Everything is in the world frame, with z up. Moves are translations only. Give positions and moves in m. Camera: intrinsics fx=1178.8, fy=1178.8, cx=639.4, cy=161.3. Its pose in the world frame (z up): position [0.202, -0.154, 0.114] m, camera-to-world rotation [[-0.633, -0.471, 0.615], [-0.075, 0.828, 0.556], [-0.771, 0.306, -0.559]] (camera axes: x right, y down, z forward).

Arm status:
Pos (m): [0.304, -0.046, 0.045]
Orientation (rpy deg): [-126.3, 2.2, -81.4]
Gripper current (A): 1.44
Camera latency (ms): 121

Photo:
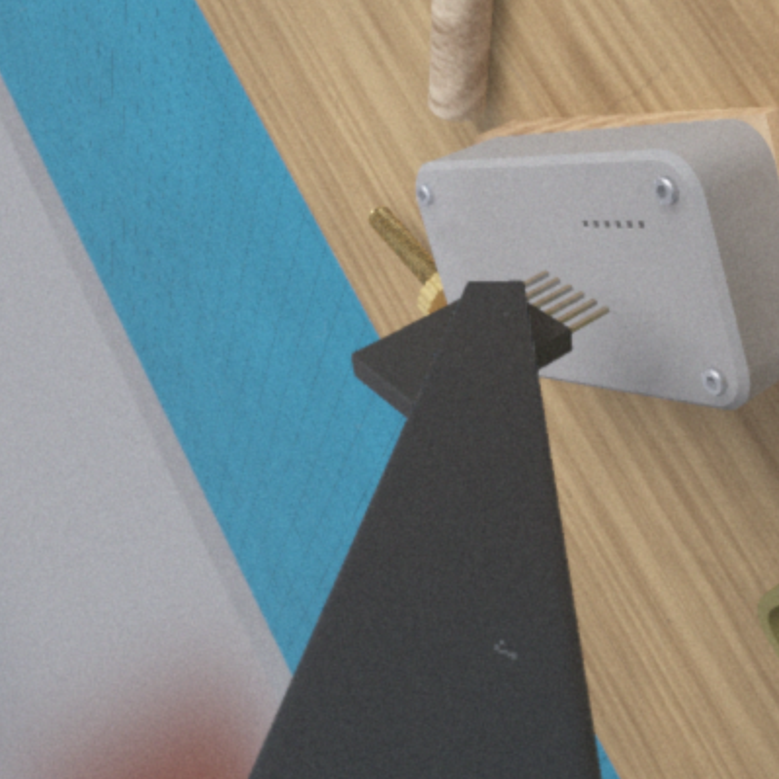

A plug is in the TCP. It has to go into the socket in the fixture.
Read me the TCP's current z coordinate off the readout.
0.045

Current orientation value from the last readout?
[-126.3, 2.2, -81.4]
